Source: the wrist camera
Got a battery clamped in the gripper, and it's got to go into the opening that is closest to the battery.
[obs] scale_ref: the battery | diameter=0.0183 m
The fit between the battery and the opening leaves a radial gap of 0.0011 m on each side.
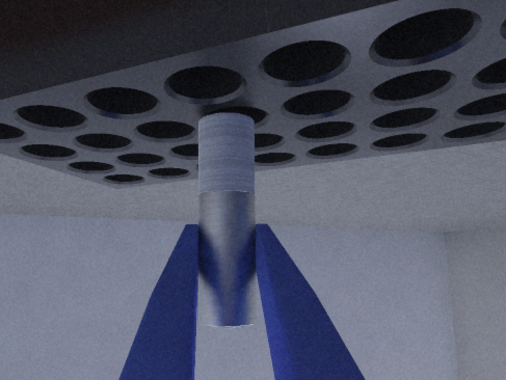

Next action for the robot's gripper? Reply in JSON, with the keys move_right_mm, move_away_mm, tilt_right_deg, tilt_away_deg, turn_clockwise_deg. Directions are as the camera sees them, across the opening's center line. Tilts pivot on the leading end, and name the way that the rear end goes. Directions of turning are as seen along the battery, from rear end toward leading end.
{"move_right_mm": 3.3, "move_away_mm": 3.5, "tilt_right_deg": 2, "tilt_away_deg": -2, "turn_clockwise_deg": 0}
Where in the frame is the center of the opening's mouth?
[235, 120]
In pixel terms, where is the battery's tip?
[226, 121]
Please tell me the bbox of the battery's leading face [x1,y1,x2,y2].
[198, 111, 254, 130]
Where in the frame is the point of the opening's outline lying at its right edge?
[266, 118]
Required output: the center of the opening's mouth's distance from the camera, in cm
14.0 cm
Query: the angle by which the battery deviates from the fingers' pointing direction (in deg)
57
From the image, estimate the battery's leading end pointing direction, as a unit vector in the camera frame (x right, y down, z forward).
[0.00, -1.00, 0.09]
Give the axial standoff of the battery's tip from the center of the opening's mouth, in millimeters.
1.7
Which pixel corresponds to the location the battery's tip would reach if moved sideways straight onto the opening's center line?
[236, 125]
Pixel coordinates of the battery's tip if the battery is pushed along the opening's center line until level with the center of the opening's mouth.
[225, 116]
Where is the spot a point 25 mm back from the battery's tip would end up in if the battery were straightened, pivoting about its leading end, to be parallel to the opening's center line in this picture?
[229, 196]
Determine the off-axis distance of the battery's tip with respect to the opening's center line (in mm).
4.7
